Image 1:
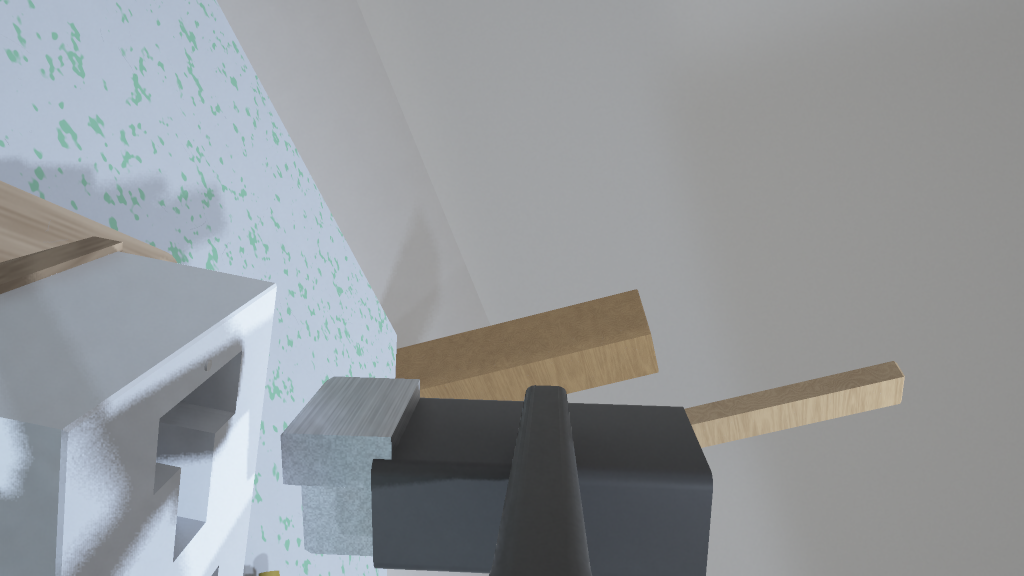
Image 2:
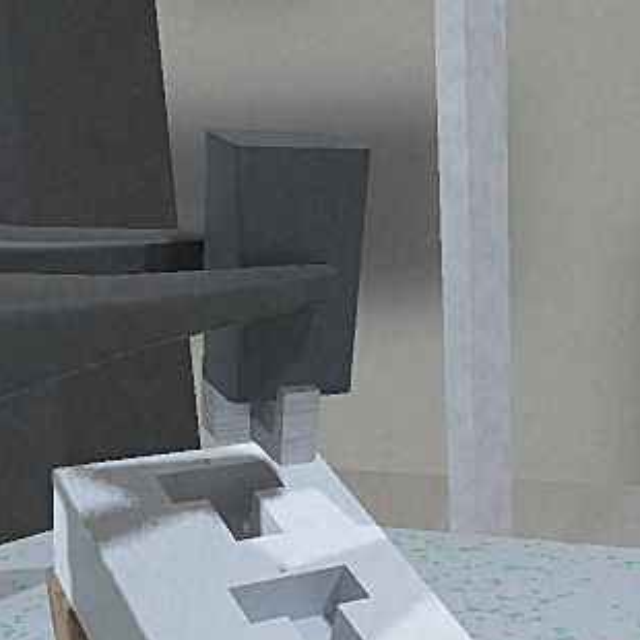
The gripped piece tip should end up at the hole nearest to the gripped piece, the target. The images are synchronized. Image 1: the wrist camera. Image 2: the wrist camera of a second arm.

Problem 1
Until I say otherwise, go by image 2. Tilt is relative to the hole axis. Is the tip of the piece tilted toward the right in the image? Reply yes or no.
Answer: yes
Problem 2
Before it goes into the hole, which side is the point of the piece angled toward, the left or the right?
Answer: It's angled toward the right.
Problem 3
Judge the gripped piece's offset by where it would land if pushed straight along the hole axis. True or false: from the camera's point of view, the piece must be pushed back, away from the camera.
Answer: False
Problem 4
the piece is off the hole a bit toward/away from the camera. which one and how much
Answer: away, 1.9 mm
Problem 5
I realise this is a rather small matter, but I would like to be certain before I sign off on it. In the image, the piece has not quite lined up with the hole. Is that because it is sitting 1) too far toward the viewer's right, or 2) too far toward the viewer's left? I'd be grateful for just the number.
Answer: 1
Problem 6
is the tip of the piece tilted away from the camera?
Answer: no
